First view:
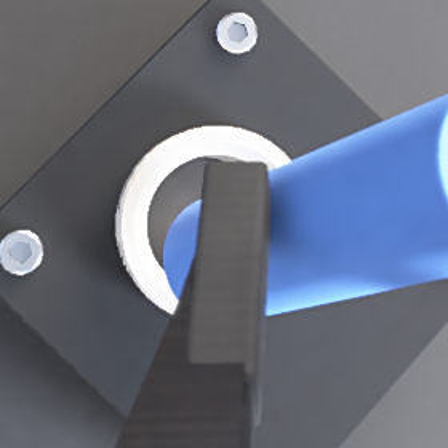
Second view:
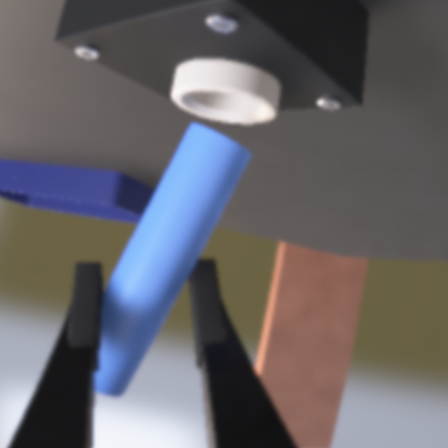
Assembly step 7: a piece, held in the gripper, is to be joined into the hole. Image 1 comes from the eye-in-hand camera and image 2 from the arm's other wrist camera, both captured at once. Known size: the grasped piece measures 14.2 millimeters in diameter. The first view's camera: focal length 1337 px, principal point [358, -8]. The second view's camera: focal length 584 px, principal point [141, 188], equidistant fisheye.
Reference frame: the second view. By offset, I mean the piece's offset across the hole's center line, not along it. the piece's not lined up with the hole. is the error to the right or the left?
to the right
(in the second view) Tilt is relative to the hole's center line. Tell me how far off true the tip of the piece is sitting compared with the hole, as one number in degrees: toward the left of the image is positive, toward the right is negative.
-17°
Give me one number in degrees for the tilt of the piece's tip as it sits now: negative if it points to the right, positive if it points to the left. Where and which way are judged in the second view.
-17°
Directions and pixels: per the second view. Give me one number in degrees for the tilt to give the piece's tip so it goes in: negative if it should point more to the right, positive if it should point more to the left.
+17°
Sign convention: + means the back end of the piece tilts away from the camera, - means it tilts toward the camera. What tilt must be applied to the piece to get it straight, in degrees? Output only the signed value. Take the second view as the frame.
-8
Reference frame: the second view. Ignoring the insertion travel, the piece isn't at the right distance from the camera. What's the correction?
Move it farther from the camera.
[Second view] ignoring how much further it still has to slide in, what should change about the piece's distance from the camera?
make it farther
